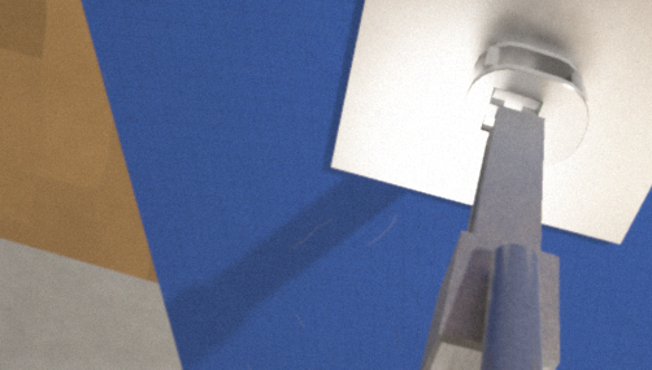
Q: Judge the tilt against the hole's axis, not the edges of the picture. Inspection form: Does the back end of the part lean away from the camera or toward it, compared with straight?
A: The back end leans 6° away from the camera.

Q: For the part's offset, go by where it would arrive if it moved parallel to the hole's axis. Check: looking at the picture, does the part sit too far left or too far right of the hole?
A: Too far right

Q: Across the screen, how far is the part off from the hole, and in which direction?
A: 1.7 mm to the right

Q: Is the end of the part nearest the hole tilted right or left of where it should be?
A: right

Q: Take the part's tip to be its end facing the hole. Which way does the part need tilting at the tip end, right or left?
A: Left

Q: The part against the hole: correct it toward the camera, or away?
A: toward the camera
